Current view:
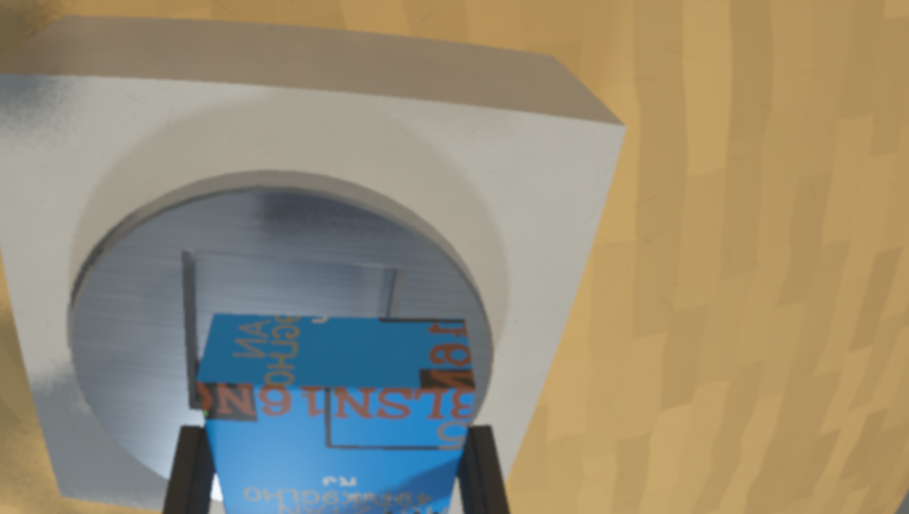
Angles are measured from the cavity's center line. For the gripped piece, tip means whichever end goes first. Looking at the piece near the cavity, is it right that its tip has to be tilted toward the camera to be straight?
No

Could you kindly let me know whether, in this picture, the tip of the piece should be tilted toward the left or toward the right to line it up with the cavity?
The tip should be tilted toward the left.

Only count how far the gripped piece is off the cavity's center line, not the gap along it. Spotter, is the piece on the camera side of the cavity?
Yes

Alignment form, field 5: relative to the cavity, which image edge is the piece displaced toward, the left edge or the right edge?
Right edge

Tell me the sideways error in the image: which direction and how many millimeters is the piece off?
Right, 13.2 mm

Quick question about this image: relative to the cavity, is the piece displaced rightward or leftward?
It's displaced rightward.

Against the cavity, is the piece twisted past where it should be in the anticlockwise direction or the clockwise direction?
anticlockwise
